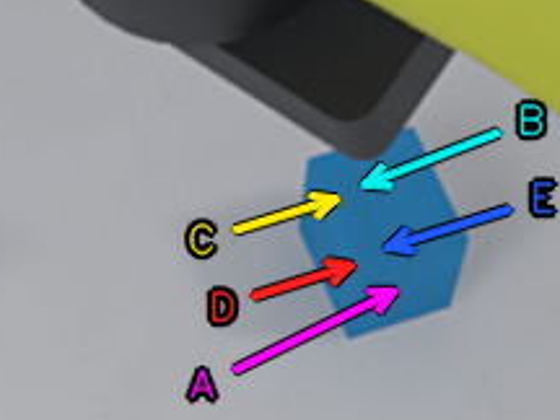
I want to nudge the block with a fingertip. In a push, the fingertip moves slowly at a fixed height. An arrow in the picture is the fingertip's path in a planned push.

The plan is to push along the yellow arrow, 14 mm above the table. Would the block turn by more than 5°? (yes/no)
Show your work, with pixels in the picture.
The push goes from (236, 229) to (334, 199).
In the picture, it goes mostly right.
The center of mass is at (380, 234). Projected to the push's height, it's at (378, 245).
The push's line passes above the center of mass.
Pushing right, above the center of mass, turns it clockwise.
Answer: yes
